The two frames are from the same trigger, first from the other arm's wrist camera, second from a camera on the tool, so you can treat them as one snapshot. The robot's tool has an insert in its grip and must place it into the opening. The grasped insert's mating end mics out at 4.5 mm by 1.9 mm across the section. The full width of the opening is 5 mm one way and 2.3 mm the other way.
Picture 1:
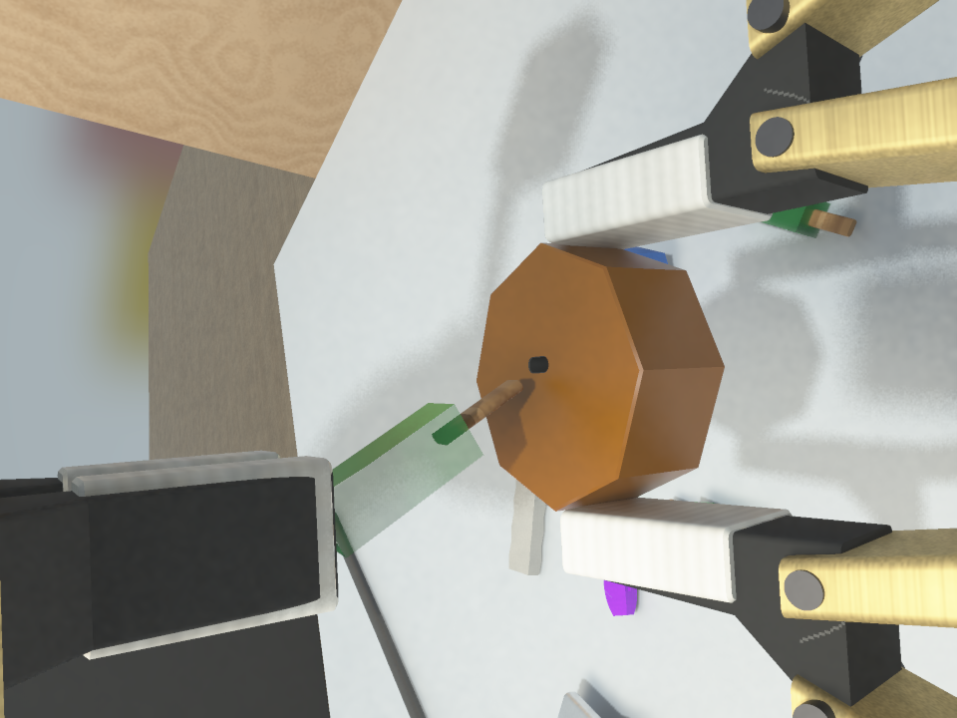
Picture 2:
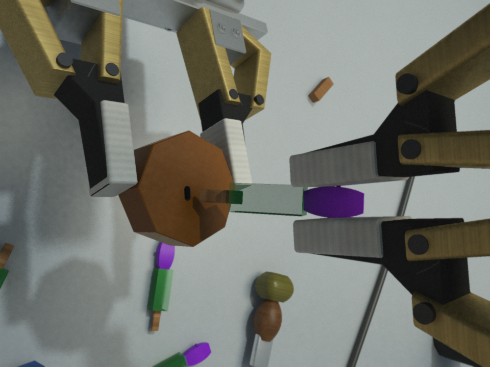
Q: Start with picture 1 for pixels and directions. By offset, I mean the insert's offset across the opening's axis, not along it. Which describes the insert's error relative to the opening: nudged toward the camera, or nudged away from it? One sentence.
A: It's nudged away from the camera.
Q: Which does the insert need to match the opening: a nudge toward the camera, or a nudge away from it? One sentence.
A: It needs a nudge toward the camera.
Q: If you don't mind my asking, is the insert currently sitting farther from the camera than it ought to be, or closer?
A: farther
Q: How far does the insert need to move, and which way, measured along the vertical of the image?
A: 2.9 mm toward the top
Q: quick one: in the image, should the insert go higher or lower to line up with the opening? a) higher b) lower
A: a
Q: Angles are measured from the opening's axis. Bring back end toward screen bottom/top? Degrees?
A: Toward screen top, 30°
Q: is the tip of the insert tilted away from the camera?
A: no
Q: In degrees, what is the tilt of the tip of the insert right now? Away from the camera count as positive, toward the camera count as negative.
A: -6°
